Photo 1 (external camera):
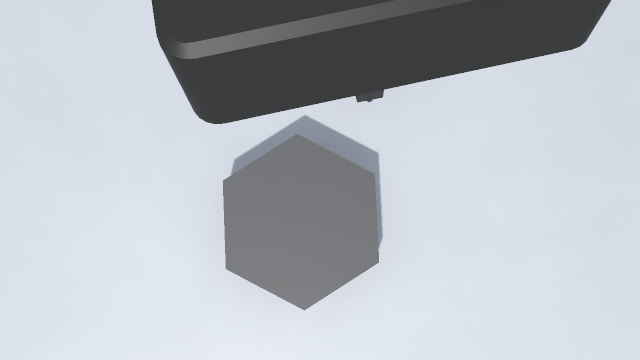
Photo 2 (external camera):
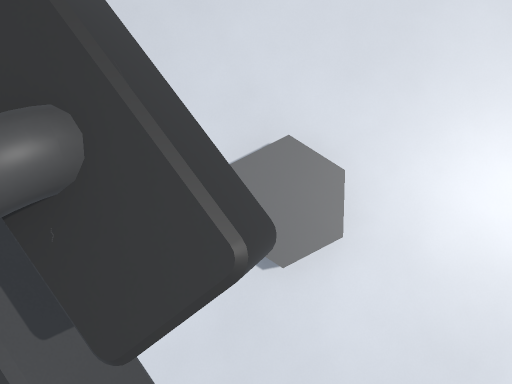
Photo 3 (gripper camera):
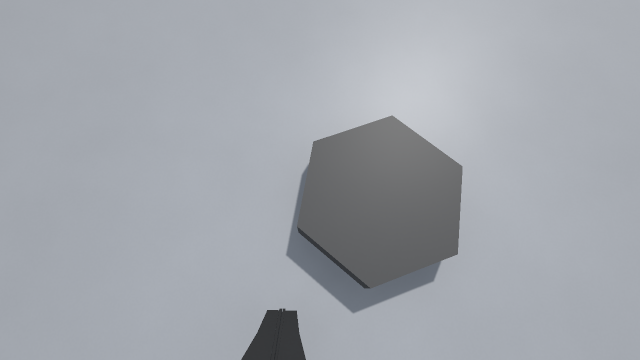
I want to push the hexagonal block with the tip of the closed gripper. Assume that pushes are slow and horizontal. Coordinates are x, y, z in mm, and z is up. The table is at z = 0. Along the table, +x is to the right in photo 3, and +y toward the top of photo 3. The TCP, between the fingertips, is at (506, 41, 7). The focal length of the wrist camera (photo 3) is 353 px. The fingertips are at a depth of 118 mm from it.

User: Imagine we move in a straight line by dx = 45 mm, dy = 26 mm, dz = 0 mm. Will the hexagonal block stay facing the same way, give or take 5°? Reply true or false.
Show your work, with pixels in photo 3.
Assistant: The push goes from (282, 327) to (410, 249).
In photo 3, it goes mostly right.
The center of mass is at (378, 200).
The push's line passes below the center of mass.
Pushing right, below the center of mass, turns it counterclockwise.
Answer: false
